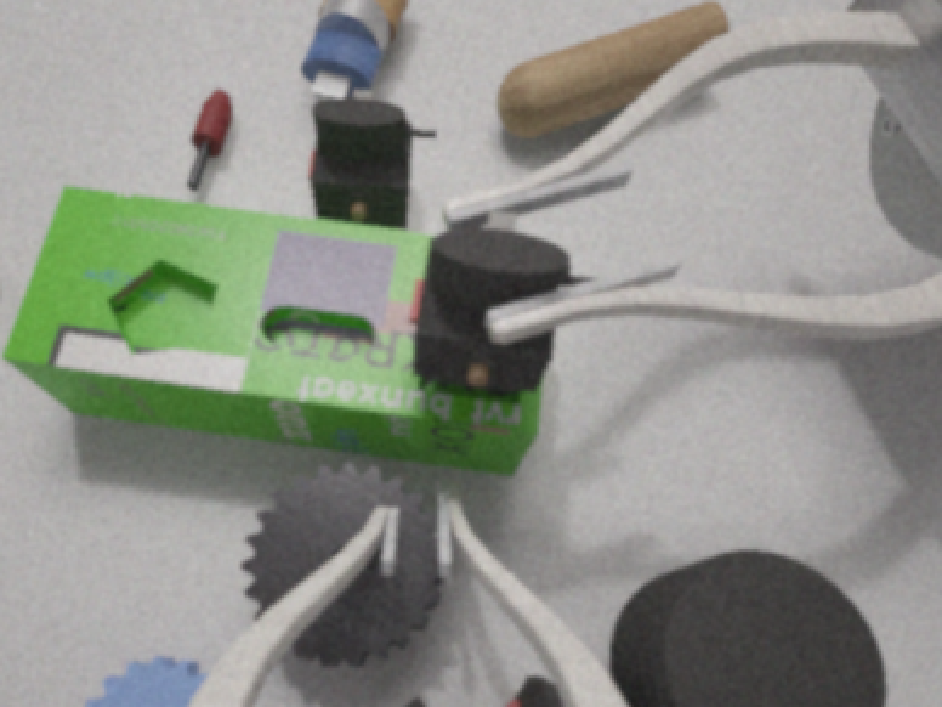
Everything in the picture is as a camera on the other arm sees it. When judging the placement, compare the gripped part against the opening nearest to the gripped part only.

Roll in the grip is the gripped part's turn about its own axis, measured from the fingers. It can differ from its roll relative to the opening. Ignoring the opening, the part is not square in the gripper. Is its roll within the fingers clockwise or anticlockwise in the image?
Clockwise

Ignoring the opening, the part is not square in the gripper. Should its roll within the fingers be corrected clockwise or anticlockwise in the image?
Anticlockwise

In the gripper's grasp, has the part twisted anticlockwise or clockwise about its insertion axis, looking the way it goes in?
Clockwise
